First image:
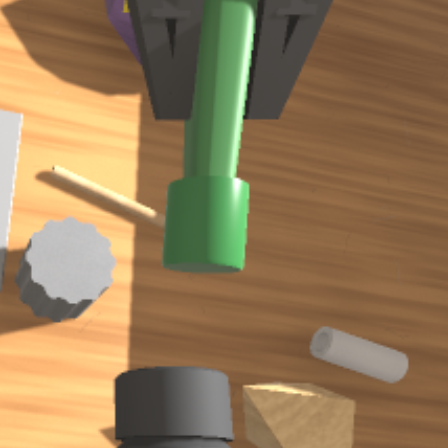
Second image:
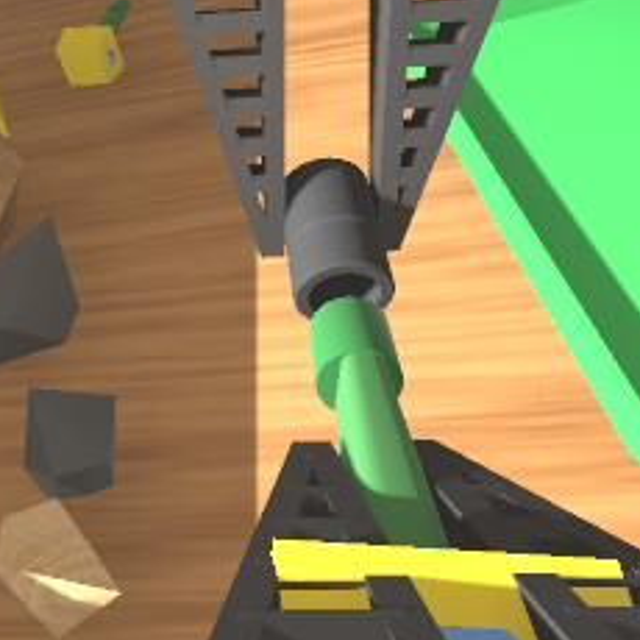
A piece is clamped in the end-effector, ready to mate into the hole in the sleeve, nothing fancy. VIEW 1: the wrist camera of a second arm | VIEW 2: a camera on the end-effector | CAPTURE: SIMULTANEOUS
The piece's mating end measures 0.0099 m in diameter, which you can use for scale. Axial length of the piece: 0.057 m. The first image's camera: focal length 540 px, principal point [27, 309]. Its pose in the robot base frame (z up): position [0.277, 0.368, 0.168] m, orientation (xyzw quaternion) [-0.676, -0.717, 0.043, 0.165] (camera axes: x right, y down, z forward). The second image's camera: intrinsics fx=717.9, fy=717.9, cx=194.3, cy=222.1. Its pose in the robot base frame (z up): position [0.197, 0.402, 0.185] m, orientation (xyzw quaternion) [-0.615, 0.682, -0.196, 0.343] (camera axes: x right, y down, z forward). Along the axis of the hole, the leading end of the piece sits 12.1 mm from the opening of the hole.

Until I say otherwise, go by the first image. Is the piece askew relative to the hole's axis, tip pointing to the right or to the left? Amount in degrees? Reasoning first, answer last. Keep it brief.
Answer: Tip at [201, 268]
30 mm back along its center line: [218, 35]
If it were straight, that would be at [187, 73]
The difference has a component of 30.6 px to the right
At about 7.87 px/mm, that's 30.6 / 7.87 = 3.9 mm
Its tail end leans asin(3.9 / 30) = 7° that way, so its tip points to the left
=> 7° left
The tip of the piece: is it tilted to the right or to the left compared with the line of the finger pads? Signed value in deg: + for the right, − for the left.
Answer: -4
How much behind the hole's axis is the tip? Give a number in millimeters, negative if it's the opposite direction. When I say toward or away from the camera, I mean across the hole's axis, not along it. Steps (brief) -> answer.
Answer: The first image: tip at [201, 268], hole at [169, 376]
The second image: tip at [348, 326], hole at [344, 296]
Let g be the gap along the axis, d the offset away from the first image's camera, and s the offset to the right in the first image
s ≈ 4.8 mm
In the first image it looks 13.4 mm out along the axis: 0.98 g - 0.19 d + 0.01 s = 13.4
In the second image it looks 3.8 mm out along the axis: 0.79 g + 0.53 d - 0.29 s = 3.8
Solving: g = 12.0 mm, d = -8.2 mm
=> -8.2
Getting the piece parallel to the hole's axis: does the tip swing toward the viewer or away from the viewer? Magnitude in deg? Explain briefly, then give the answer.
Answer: Tip at [201, 268]
30 mm back along its center line: [218, 35]
If it were straight, that would be at [187, 73]
The difference has a component of 38.7 px toward the viewer
At about 5.39 px/mm, that's 38.7 / 5.39 = 7.2 mm
Its tail end leans asin(7.2 / 30) = 14° that way, so its tip points away from the viewer
=> 14° toward
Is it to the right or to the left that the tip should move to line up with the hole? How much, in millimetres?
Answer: 4.8 mm left
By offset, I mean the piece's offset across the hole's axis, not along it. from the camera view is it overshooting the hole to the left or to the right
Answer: to the right
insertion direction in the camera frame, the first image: [-0.03, 0.95, -0.30]
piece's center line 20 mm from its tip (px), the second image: [372, 450]
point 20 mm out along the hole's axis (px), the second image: [368, 420]
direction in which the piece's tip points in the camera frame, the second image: [0.06, -0.50, 0.86]
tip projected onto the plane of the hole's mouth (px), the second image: [334, 255]
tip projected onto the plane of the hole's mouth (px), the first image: [208, 362]
